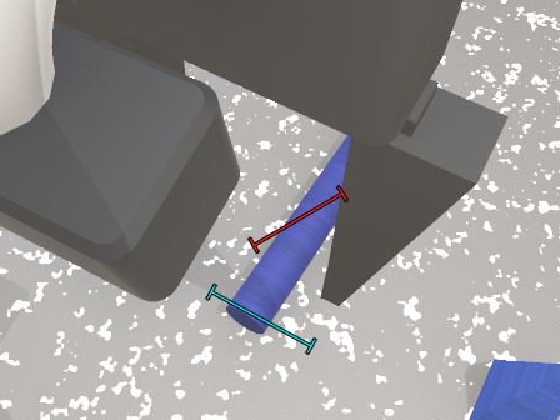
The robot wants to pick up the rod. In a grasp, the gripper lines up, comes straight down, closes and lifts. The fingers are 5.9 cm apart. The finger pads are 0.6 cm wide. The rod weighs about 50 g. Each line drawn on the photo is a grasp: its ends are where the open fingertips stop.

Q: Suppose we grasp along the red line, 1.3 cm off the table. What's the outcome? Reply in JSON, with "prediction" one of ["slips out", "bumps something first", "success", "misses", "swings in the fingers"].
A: {"prediction": "bumps something first"}
